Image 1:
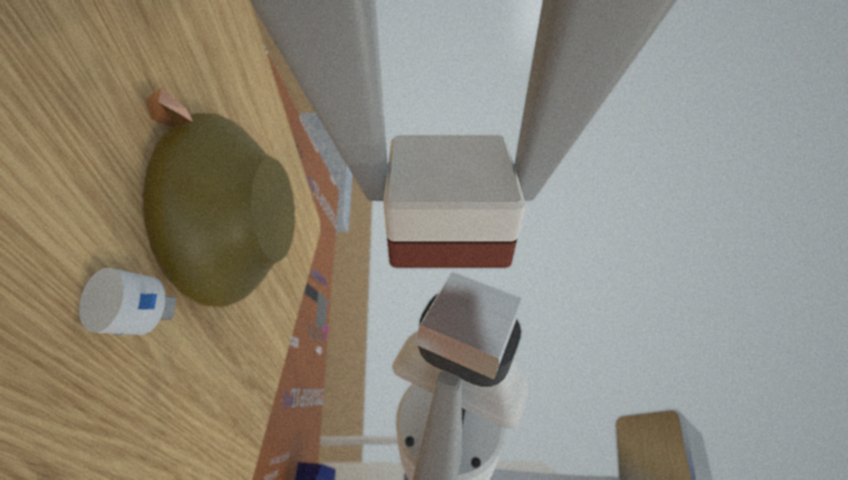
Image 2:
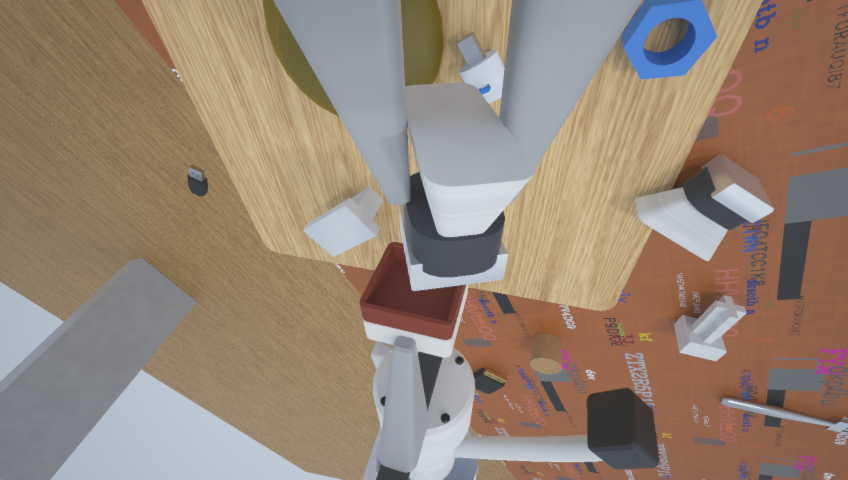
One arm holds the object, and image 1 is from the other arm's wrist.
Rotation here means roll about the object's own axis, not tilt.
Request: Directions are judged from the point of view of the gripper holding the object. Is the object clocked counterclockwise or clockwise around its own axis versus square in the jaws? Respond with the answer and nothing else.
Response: counterclockwise
